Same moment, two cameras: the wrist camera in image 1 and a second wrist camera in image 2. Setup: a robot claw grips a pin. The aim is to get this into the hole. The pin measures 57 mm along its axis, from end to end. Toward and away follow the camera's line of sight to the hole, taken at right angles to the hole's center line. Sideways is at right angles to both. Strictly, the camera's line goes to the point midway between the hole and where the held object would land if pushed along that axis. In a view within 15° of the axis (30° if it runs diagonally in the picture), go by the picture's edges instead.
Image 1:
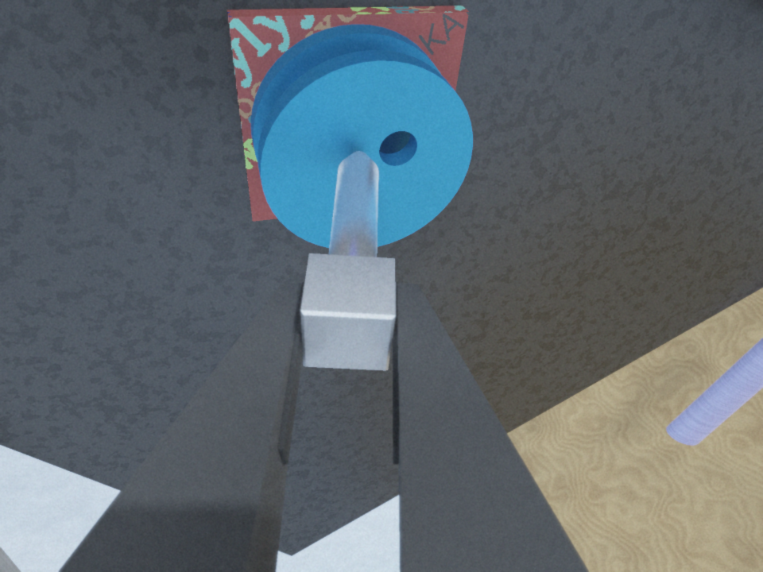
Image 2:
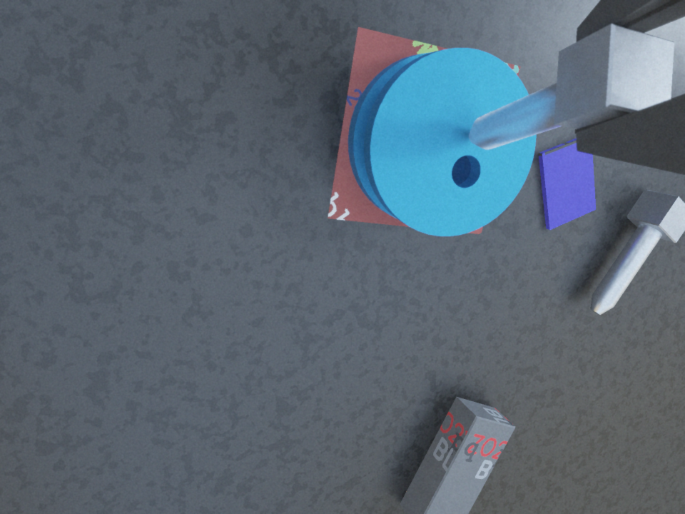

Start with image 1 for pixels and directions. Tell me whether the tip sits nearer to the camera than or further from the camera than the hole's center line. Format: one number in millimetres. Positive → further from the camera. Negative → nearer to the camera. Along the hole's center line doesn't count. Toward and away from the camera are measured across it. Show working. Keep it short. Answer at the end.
Image 1: tip at [359, 158], hole at [398, 148]
Image 2: tip at [475, 136], hole at [466, 171]
Let g be the gap along the axis, d the offset away from image 1's camera, and s the offset to the right in image 1
s ≈ -9.7 mm
In image 1 it looks -2.6 mm out along the axis: 0.59 g + 0.8 d + 0.05 s = -2.6
In image 2 it looks -0.5 mm out along the axis: 0.52 g - 0.72 d + 0.45 s = -0.5
Solving: g = 1.9 mm, d = -4.0 mm
=> -4.0

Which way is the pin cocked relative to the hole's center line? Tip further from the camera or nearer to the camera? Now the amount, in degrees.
Further, 6 degrees

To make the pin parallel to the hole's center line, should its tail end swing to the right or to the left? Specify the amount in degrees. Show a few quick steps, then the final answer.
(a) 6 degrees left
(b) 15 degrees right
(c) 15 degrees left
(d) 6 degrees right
Tip at [359, 158]
50 mm back along its center line: [348, 314]
If it were straight, that would be at [425, 306]
The difference has a component of 70.4 px to the left
At about 5.46 px/mm, that's 70.4 / 5.46 = 12.9 mm
Its tail end leans asin(12.9 / 50) = 15° that way, so its tip points to the right
=> b
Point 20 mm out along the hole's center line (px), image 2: [504, 182]
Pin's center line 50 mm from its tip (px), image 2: [613, 83]
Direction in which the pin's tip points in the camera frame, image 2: [-0.31, 0.00, 0.95]
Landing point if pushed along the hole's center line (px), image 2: [472, 136]
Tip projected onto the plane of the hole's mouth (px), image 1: [357, 154]
